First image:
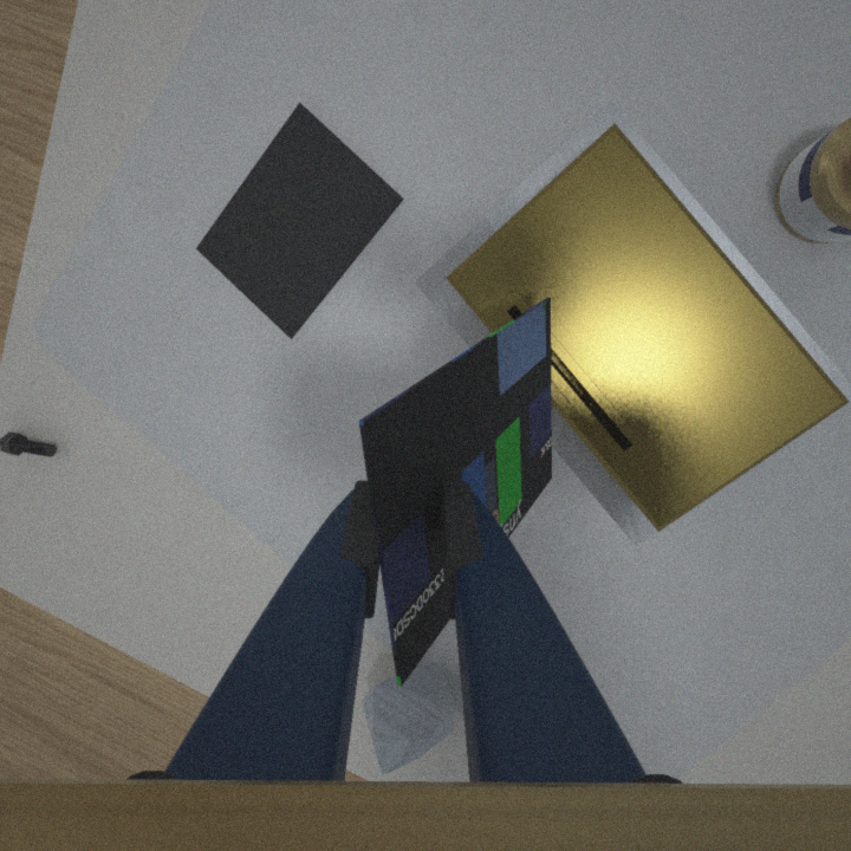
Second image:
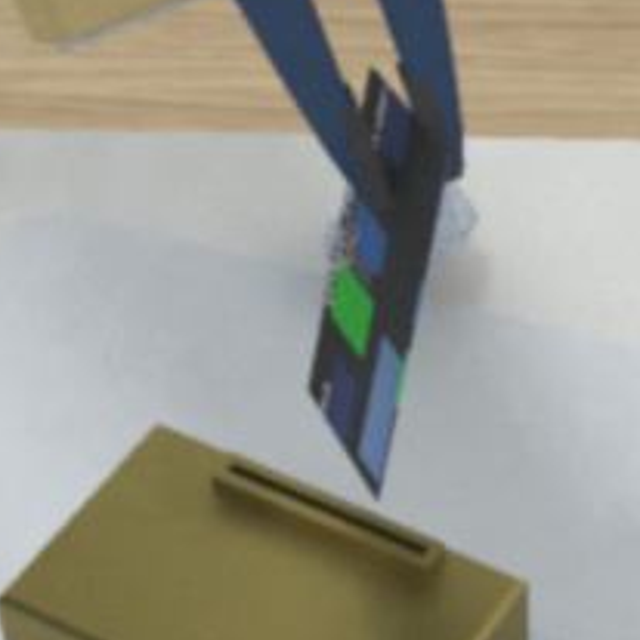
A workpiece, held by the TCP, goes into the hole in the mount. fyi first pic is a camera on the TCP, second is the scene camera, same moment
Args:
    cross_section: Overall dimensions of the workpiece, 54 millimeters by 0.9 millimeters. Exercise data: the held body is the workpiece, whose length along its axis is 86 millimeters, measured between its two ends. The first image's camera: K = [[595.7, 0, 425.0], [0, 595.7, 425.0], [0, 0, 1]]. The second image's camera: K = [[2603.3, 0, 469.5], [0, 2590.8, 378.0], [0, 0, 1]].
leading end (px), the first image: (550, 393)
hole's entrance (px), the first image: (569, 378)
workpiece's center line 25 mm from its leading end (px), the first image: (516, 427)
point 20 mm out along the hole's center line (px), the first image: (571, 384)
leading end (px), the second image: (341, 444)
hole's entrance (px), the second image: (326, 508)
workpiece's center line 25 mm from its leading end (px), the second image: (360, 350)
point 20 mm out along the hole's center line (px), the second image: (321, 452)
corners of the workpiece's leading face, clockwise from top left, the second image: (308, 393), (311, 393), (377, 498), (373, 498)
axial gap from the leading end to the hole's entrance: 18.0 mm
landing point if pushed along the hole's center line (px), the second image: (345, 494)
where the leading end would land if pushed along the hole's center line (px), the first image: (550, 386)

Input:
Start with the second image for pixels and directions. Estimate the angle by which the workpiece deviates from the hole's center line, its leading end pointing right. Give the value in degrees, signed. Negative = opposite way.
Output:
-14

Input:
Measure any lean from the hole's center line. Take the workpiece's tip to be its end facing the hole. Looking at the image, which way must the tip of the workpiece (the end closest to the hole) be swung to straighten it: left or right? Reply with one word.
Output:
right

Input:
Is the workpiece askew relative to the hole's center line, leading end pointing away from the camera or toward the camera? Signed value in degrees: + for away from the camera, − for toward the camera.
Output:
-19

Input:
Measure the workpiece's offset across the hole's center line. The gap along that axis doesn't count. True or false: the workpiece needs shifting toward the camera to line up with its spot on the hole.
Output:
True

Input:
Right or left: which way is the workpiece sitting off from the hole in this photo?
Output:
right

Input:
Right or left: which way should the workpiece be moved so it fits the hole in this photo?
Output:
left

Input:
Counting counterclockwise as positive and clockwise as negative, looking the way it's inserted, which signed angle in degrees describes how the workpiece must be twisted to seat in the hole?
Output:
41°

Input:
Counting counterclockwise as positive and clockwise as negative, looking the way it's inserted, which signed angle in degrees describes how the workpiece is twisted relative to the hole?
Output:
-41°

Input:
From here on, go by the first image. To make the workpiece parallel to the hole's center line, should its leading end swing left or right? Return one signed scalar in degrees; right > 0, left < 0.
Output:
-18

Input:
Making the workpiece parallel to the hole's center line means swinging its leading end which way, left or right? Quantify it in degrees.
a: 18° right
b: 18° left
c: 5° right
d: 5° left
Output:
b
